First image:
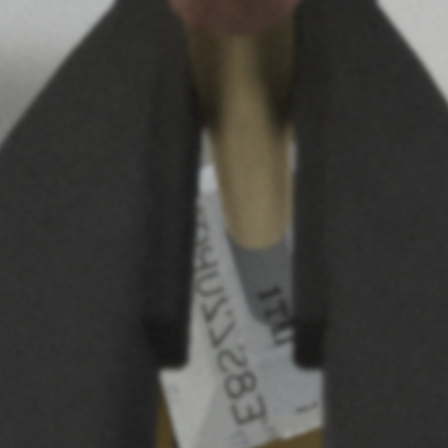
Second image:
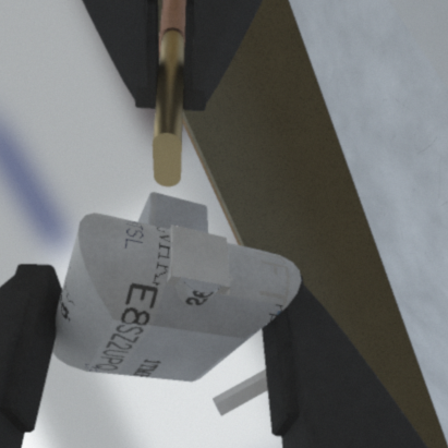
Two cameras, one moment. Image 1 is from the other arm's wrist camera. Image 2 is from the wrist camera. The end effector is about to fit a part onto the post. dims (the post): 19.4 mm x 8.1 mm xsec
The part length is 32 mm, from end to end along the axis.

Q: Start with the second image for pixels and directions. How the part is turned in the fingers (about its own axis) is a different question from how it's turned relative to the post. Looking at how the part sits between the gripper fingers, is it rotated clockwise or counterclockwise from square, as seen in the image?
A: Clockwise
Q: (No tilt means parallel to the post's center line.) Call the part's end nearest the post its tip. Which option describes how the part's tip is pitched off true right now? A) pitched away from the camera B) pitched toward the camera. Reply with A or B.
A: B
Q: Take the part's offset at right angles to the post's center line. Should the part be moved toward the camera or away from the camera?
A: away from the camera
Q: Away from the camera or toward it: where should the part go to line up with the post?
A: Away from it
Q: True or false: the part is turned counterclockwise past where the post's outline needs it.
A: False
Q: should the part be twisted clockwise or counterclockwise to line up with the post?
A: counterclockwise
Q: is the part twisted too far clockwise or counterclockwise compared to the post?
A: clockwise
